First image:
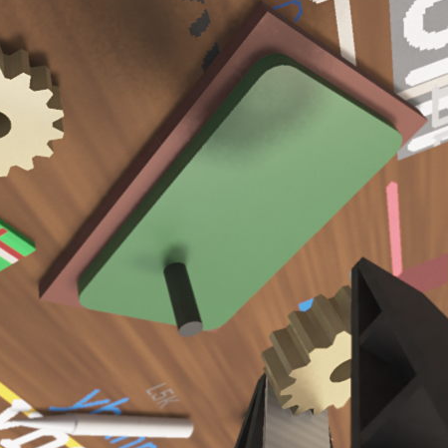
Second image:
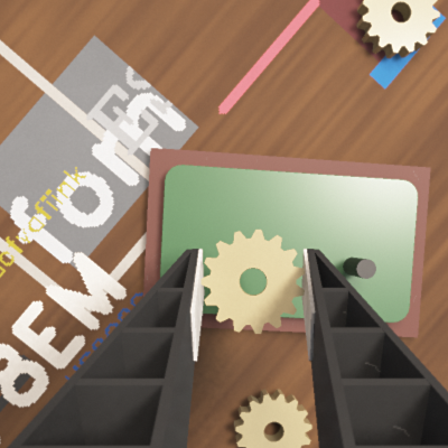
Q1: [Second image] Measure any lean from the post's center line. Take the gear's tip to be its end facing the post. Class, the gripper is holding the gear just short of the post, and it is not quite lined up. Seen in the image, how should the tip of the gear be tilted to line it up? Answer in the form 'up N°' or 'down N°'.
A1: up 3°
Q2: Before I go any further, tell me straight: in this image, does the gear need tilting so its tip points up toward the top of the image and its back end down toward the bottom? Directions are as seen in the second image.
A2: Yes
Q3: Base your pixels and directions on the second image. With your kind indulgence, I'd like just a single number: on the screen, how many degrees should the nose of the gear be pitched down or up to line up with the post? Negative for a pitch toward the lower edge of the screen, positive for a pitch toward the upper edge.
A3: +3°
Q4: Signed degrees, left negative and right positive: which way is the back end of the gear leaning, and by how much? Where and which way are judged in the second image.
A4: -6°
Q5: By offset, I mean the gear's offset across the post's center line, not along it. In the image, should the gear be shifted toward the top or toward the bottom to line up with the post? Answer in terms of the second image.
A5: Toward the top
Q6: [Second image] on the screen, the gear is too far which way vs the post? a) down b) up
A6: a
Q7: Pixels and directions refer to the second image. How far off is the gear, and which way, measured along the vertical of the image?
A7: 1.9 mm toward the bottom
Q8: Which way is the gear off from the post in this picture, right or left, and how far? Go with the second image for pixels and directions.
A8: Left, 40.0 mm
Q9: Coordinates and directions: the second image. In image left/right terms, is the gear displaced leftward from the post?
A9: Yes
